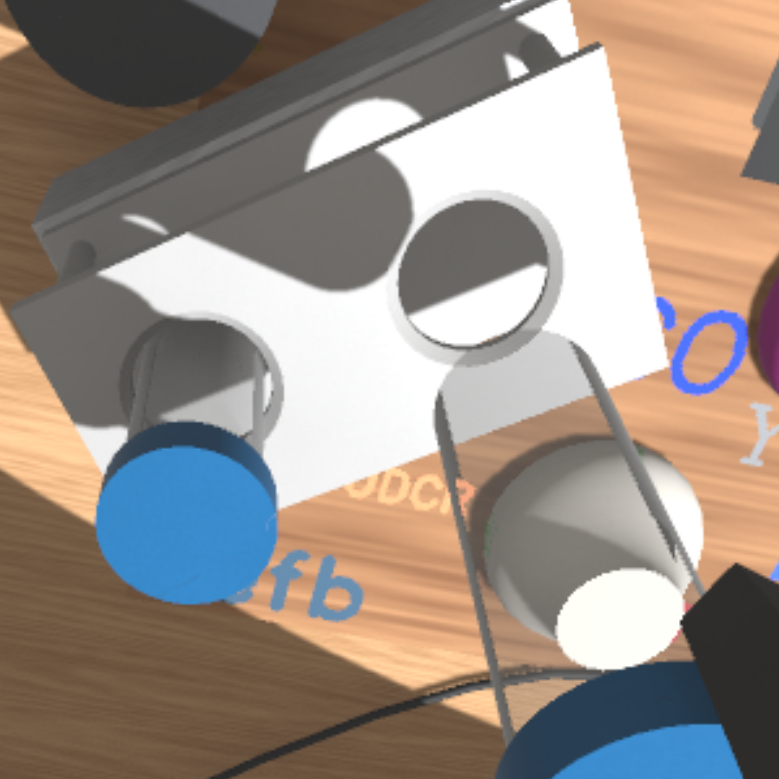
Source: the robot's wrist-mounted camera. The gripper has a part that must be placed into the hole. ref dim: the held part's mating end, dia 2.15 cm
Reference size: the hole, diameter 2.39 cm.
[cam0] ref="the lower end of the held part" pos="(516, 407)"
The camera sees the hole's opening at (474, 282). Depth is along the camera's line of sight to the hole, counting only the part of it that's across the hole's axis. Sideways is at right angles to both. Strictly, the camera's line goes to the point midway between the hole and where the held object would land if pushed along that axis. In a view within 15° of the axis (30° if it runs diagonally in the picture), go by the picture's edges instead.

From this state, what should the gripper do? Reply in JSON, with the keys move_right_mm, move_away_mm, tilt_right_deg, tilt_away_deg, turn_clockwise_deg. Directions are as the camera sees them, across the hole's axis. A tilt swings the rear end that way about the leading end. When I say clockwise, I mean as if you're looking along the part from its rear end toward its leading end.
{"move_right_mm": 0.0, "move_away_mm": 0.6, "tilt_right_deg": 0, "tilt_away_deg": 0, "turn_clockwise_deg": 0}
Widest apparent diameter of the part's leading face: 156 px
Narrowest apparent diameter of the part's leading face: 133 px
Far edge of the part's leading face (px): (536, 468)
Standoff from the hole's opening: 44.2 mm
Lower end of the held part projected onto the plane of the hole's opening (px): (473, 278)
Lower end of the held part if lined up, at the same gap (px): (517, 411)
